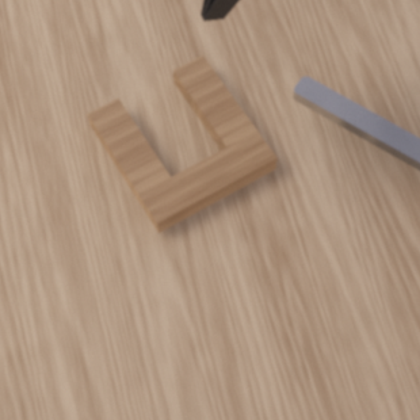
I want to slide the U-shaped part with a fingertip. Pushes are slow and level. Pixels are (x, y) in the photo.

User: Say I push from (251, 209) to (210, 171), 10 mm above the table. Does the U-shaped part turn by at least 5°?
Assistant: No
